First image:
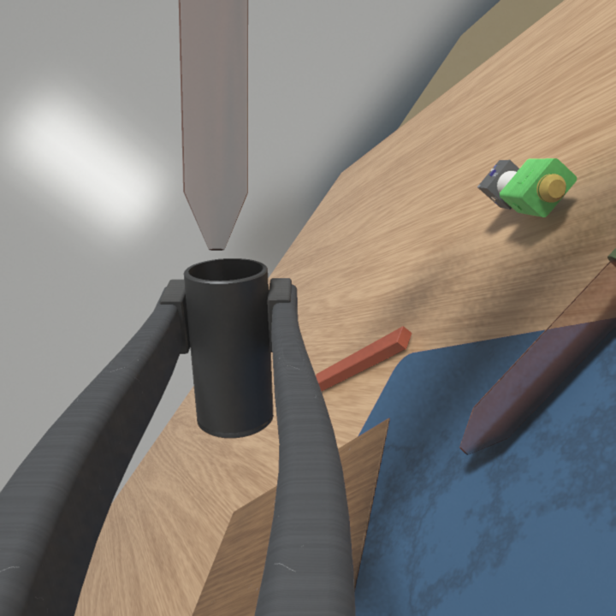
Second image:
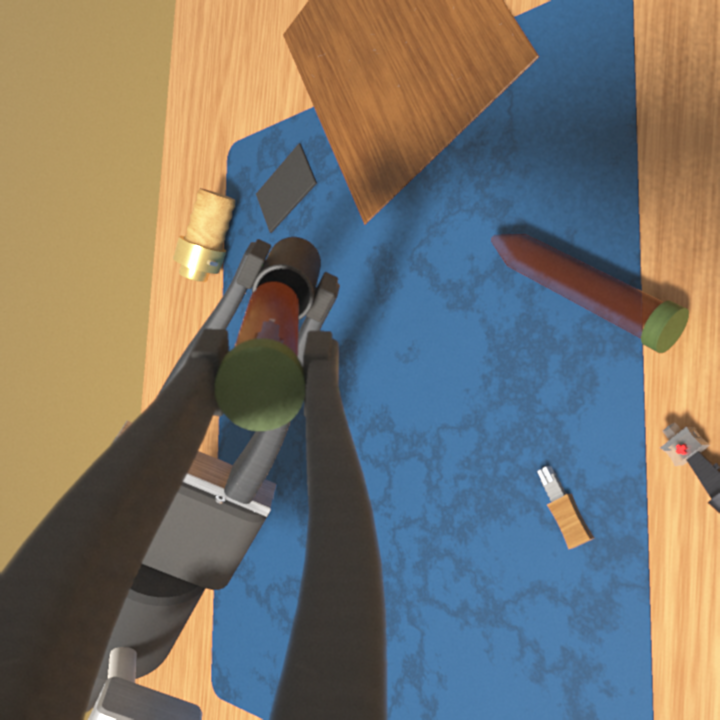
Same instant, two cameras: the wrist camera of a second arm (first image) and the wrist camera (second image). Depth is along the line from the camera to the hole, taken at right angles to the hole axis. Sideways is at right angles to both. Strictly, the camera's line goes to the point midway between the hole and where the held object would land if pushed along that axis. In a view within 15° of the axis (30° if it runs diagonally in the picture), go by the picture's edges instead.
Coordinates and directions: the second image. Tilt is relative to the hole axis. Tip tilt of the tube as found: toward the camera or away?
As found, the tip is tilted 7° away from the camera.
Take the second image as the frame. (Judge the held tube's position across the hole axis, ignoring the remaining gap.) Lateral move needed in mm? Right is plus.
2.5 mm
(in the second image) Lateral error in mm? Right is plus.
-2.5 mm
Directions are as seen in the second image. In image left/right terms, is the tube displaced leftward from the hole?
Yes
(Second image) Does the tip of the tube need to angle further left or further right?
Further right
